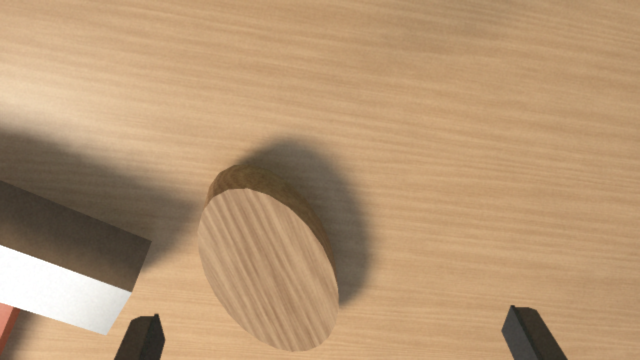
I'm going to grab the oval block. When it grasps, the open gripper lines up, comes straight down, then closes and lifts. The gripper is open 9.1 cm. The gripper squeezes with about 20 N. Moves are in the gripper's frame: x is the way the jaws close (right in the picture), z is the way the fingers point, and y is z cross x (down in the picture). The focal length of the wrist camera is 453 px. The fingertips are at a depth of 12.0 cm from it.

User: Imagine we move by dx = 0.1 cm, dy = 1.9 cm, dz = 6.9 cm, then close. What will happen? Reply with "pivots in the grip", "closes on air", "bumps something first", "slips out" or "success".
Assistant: bumps something first

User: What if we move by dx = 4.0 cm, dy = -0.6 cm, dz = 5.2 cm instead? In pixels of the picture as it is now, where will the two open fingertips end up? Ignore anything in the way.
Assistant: (312, 191) and (563, 188)

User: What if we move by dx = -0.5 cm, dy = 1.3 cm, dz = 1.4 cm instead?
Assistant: (162, 315) and (460, 308)

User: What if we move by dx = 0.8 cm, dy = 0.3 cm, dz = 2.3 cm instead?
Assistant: (207, 269) and (498, 263)

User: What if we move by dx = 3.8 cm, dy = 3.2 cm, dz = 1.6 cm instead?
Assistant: (306, 346) and (572, 339)

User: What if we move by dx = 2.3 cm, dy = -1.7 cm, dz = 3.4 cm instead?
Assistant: (255, 193) and (547, 190)
